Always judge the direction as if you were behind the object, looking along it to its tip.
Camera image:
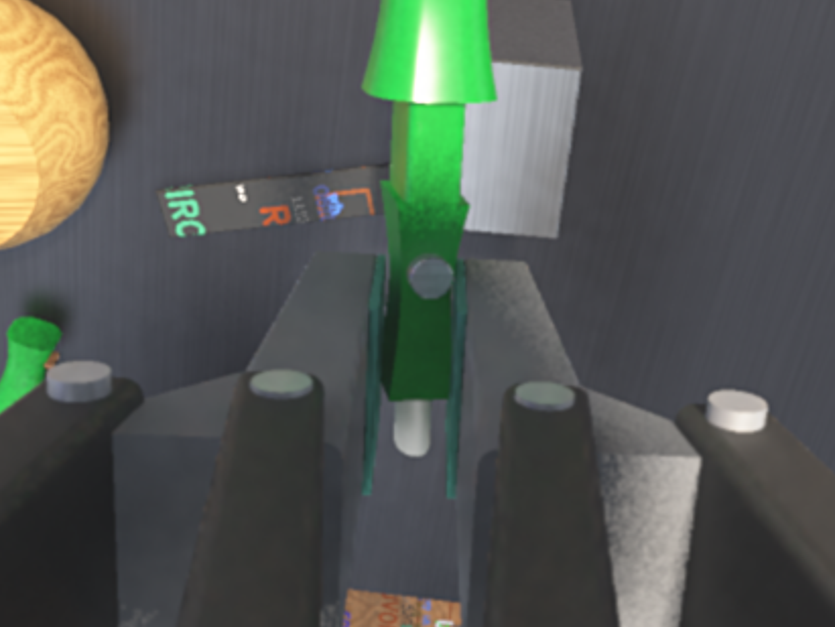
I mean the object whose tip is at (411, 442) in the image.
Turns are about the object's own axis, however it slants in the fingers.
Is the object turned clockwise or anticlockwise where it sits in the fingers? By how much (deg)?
Anticlockwise, 11 degrees
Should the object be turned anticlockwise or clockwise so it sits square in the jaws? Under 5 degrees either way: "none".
Clockwise
